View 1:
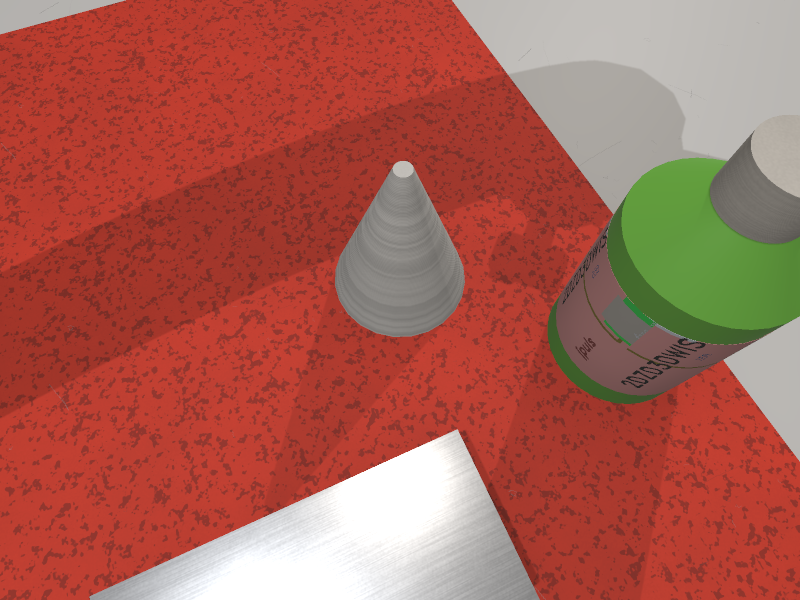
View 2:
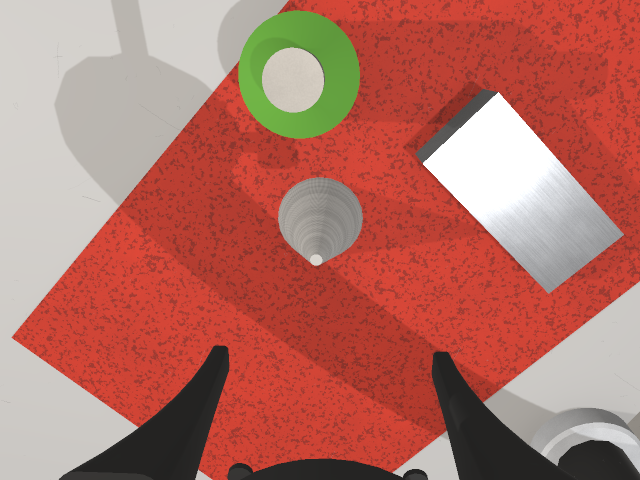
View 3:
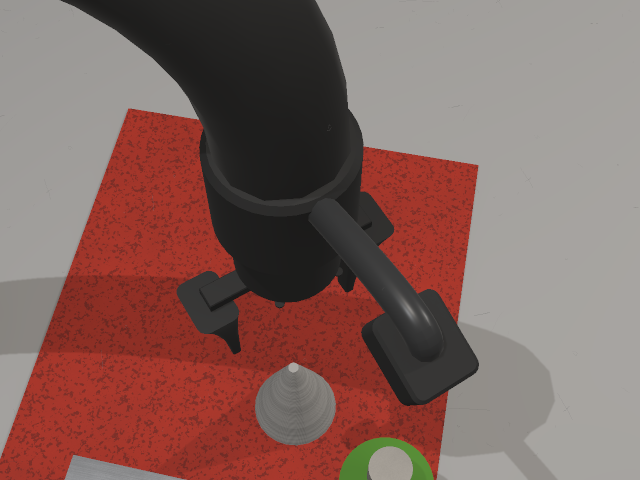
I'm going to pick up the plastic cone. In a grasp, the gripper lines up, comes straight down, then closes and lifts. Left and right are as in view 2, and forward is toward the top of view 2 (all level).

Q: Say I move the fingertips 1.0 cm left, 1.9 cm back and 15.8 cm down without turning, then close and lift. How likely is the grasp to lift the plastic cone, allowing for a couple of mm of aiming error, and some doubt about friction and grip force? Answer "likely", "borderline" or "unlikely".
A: likely
